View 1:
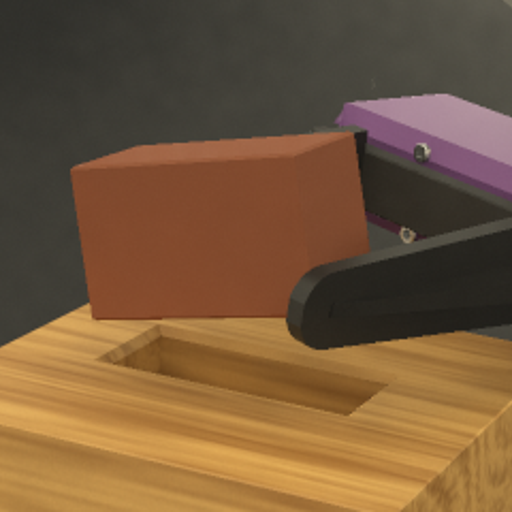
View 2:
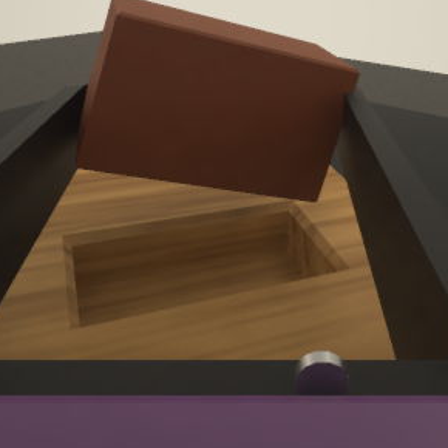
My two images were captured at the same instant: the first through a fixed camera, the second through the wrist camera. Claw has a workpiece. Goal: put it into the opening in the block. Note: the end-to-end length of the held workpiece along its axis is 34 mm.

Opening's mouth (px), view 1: (247, 367)
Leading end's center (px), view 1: (233, 304)
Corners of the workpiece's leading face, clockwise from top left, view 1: (96, 320), (159, 292), (370, 287), (315, 316)
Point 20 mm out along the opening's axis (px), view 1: (254, 281)
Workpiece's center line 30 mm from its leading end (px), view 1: (213, 169)
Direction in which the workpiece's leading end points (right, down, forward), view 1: [0.14, 0.99, 0.06]
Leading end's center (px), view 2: (194, 162)
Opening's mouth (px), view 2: (204, 251)
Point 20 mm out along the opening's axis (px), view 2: (209, 174)
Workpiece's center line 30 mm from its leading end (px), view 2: (229, 47)
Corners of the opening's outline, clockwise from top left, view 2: (71, 238), (289, 204), (338, 265), (80, 319)
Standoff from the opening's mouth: 17.7 mm
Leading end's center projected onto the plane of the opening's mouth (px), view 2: (191, 226)
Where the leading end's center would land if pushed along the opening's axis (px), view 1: (227, 381)
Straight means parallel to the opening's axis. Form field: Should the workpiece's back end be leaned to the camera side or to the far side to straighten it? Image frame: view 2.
The back end should be leaned 3.9° to the camera side.
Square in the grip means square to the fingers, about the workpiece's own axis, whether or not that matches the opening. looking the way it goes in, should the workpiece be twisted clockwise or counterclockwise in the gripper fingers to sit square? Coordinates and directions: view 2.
clockwise
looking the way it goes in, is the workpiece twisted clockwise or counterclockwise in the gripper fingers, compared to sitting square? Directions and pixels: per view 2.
counterclockwise
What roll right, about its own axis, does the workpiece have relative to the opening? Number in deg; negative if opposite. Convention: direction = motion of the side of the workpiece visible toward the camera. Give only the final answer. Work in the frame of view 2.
-5.8
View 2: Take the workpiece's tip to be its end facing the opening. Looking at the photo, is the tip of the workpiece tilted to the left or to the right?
To the left.
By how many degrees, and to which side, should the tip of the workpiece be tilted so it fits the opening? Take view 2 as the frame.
12.7° to the right
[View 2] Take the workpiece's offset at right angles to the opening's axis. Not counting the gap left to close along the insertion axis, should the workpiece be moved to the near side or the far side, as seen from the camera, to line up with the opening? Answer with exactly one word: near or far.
near
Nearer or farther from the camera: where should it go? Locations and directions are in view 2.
nearer
